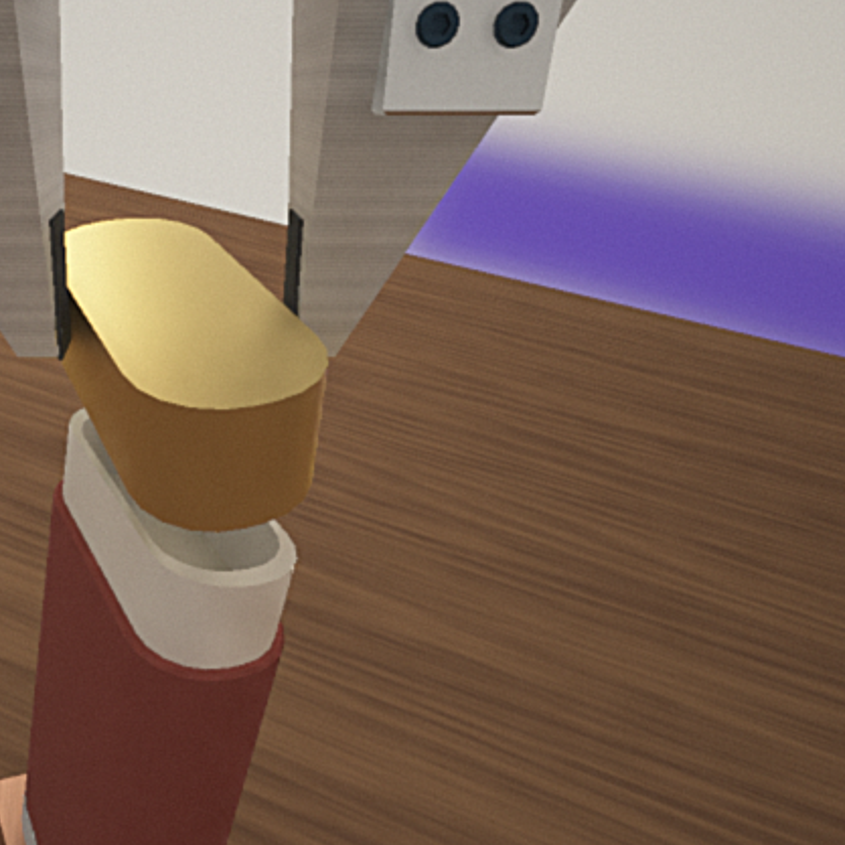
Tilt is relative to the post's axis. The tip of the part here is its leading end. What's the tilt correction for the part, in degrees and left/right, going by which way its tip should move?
8° left

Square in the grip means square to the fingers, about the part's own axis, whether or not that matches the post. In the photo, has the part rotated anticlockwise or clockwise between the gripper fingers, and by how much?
It has rotated 21° anticlockwise between the fingers.

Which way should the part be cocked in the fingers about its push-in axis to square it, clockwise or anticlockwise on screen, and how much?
clockwise, 21°

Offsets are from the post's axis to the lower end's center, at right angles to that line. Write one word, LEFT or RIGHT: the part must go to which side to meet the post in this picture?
RIGHT

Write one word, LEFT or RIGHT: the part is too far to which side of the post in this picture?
LEFT

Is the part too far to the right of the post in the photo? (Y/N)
N

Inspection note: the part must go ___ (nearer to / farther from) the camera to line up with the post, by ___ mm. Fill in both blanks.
Nearer to, 3 mm

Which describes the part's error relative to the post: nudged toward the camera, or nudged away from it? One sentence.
It's nudged away from the camera.

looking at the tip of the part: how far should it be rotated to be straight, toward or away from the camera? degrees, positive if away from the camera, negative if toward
-10°

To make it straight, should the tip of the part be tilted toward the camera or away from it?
The tip should be tilted 10° toward the camera.

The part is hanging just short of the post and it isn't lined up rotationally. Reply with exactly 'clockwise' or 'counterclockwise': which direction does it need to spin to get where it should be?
counterclockwise

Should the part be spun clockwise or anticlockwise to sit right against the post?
anticlockwise
